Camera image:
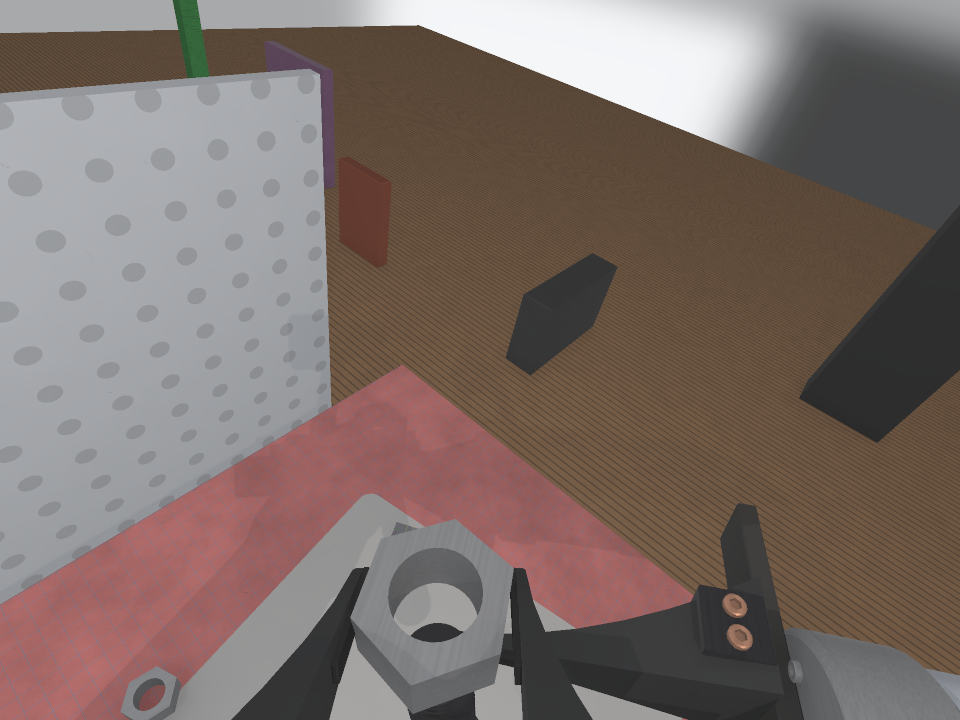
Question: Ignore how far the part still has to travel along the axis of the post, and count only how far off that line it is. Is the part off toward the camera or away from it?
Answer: away
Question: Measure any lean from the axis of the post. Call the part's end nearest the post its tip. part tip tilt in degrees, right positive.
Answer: -4
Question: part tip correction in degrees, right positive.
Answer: 4
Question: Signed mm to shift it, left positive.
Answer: 1.3 mm
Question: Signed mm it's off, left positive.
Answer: -1.3 mm
